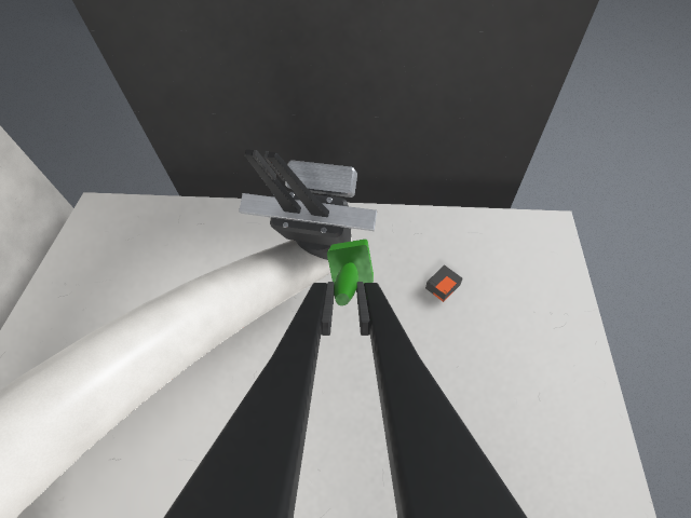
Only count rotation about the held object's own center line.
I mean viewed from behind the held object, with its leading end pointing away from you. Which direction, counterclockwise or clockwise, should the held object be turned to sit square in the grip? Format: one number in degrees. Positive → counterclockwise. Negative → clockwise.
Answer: -10.5

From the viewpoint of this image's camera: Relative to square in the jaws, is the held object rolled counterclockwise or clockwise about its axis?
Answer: Counterclockwise

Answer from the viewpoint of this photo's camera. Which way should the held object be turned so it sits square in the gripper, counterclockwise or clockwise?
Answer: Clockwise

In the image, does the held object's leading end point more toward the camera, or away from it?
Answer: Away
